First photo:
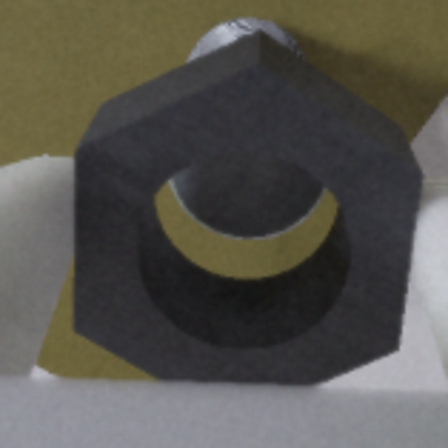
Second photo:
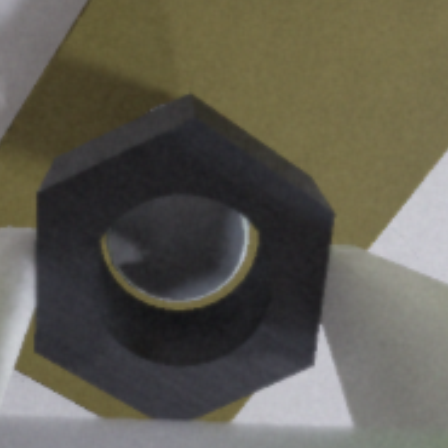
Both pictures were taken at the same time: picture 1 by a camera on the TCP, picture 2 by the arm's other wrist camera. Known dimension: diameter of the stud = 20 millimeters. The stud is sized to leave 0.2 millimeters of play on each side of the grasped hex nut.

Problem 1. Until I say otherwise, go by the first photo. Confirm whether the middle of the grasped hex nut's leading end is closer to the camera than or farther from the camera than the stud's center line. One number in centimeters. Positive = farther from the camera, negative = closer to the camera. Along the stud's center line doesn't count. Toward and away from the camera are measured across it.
0.20
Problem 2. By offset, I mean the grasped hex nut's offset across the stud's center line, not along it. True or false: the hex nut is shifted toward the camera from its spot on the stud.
False
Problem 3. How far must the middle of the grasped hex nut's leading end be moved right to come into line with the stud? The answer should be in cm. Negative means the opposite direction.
0.03
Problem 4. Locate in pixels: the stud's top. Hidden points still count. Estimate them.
x=249, y=163
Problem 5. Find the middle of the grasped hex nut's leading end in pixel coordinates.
x=247, y=194
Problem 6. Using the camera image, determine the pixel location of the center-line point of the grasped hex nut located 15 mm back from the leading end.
x=245, y=246
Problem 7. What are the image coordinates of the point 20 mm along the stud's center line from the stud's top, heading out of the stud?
x=250, y=222
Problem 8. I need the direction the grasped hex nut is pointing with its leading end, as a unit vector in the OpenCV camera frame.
[-0.05, -0.35, 0.93]
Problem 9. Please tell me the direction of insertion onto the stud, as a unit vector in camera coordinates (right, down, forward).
[-0.07, -0.33, 0.94]
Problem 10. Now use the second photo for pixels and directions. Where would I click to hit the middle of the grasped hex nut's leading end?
x=180, y=236
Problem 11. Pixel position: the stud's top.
x=177, y=238
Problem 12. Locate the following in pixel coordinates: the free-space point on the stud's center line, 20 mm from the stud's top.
x=177, y=296
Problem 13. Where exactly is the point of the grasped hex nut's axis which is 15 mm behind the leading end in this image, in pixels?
x=182, y=277
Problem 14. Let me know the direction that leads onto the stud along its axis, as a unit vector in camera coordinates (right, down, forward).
[-0.06, -0.37, 0.93]
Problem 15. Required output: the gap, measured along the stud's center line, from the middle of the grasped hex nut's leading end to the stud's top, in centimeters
0.52 cm
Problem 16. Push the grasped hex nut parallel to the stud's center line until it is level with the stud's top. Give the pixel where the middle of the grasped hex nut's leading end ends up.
x=180, y=224
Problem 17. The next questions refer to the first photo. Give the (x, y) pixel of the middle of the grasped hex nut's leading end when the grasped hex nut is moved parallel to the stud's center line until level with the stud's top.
x=247, y=180
